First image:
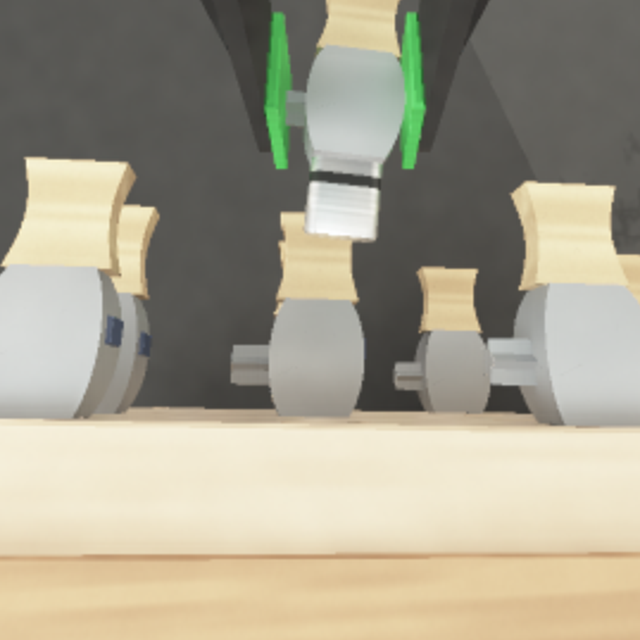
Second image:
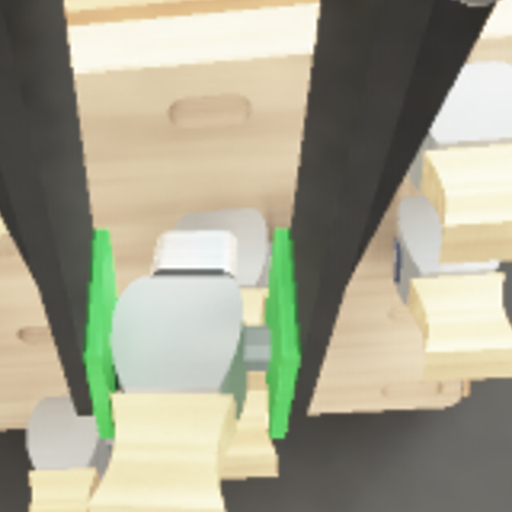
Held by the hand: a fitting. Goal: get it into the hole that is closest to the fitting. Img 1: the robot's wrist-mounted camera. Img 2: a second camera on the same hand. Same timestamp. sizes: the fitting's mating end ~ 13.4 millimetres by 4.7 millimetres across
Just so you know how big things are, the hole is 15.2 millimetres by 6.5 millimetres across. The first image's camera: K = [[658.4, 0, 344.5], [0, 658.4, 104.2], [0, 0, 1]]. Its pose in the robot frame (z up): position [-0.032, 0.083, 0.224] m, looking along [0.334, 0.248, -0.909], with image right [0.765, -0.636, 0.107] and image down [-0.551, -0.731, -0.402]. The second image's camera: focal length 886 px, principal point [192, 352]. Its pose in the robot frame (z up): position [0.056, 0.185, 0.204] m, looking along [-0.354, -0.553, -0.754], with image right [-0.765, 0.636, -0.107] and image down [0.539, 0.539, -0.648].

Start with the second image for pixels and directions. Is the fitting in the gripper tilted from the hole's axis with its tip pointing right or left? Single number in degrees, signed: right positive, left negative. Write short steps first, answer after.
Tip at [197, 241]
50 mm back along its center line: [162, 501]
If it were straight, that would be at [193, 507]
The difference has a component of 30.4 px left
At about 7.87 px/mm, that's 30.4 / 7.87 = 3.9 mm
Its rear end leans asin(3.9 / 50) = 4° that way, so its tip points right
So: +4
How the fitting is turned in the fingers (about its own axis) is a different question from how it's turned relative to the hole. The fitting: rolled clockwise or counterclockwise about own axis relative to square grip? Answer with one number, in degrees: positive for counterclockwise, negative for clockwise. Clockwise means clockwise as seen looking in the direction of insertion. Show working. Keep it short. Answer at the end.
Across its tip, its midline runs from [159, 241] to [235, 241]
Square in the fingers, that would run from [159, 239] to [235, 243]
So it's rolled about 5° counterclockwise
So: +5
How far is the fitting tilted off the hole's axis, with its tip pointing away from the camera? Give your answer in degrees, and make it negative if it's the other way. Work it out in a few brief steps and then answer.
Tip at [197, 241]
50 mm back along its center line: [162, 501]
If it were straight, that would be at [193, 507]
The difference has a component of 5.3 px towards the camera
At about 4.09 px/mm, that's 5.3 / 4.09 = 1.3 mm
Its rear end leans asin(1.3 / 50) = 1° that way, so its tip points away from the camera
So: +1
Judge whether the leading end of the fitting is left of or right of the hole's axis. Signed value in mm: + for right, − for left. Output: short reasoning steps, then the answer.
Tip at [197, 241], hole at [209, 111]
Gap along the axis ≈ 29.9 mm
Pushed straight in, it lands at [199, 132]
Its miss has a component of 10.2 px left
Scale that way ≈ 5.43 px/mm
Offset = 10.2 / 5.43 = 1.9 mm
So: -1.9
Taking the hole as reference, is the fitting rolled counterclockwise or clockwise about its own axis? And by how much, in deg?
clockwise, 1°
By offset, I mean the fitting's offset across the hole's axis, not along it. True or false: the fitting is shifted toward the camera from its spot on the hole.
False
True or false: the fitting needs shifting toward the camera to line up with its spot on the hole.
True
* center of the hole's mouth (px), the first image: [324, 421]
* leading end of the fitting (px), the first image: [339, 237]
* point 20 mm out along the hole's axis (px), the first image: [327, 289]
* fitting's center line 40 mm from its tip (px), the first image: [358, 41]
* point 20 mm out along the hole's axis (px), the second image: [209, 181]
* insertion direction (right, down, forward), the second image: [0.02, -0.76, 0.65]
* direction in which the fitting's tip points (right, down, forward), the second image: [0.09, -0.74, 0.67]
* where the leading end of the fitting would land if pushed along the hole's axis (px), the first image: [336, 421]
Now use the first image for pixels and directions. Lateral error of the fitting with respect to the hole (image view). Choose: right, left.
Right
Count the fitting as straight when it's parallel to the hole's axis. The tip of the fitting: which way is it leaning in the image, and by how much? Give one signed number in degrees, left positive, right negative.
4°
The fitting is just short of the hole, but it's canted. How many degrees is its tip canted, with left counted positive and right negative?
+4°
